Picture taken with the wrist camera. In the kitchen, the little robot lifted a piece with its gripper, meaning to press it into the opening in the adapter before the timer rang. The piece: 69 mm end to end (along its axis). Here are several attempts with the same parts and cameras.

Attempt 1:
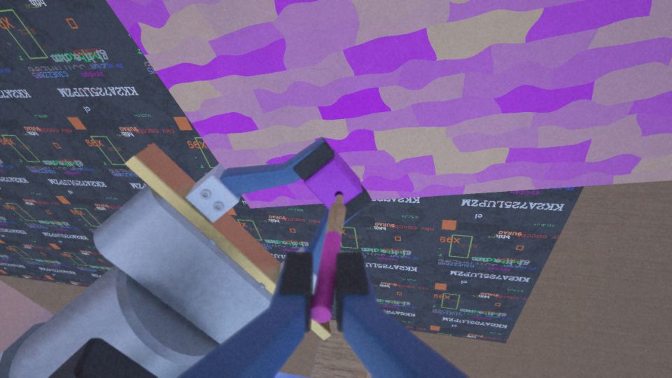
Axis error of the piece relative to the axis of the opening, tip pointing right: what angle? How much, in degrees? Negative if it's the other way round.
+6
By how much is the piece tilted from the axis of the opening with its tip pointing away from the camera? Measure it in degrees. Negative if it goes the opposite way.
0
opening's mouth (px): (338, 194)

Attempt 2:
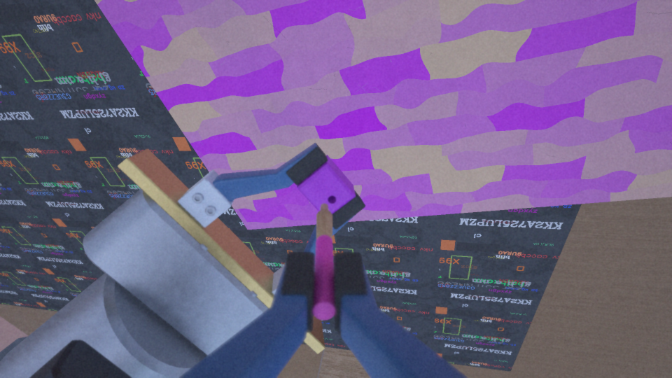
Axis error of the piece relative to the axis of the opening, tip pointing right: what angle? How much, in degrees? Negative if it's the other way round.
0
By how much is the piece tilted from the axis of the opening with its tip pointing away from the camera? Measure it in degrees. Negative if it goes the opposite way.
0
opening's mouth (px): (332, 199)

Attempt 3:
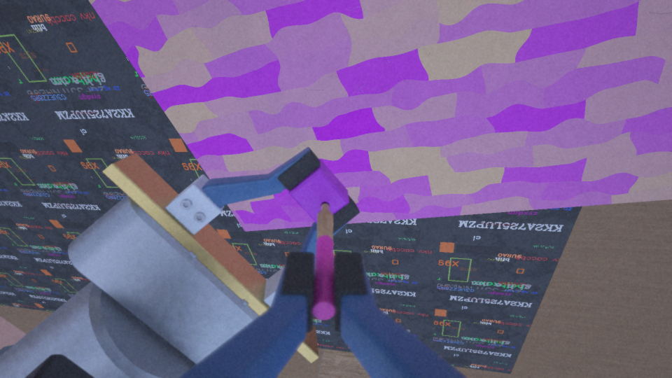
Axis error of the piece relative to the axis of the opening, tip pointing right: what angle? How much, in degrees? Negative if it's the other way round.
0
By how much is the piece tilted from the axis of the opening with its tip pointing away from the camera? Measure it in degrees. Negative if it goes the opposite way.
0
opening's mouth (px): (325, 205)

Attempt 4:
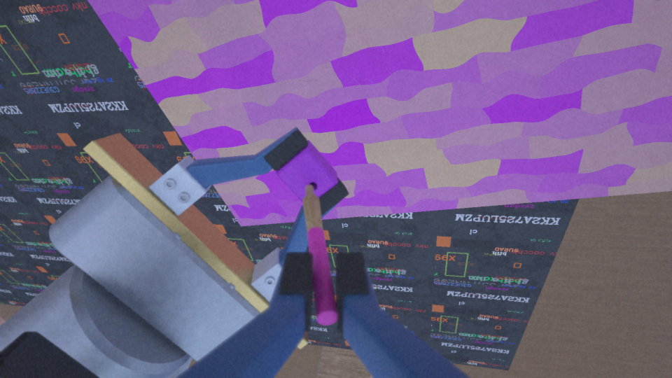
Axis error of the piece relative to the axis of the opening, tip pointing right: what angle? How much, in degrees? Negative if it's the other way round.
-8
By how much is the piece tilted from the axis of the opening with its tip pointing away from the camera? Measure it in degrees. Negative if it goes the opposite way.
-10
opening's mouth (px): (312, 186)

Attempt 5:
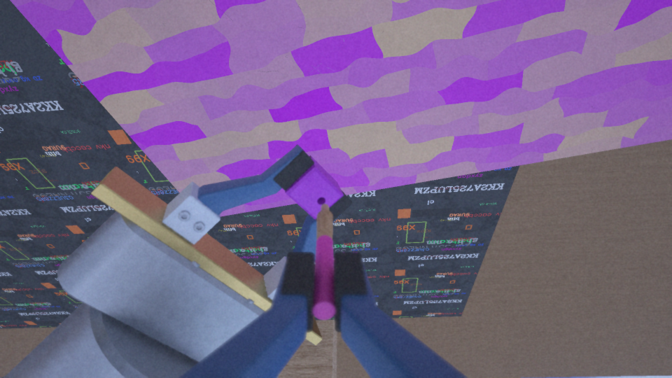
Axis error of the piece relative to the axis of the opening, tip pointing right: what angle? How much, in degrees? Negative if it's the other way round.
+9
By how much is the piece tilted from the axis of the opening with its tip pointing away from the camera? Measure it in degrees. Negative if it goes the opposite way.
+8
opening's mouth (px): (321, 201)
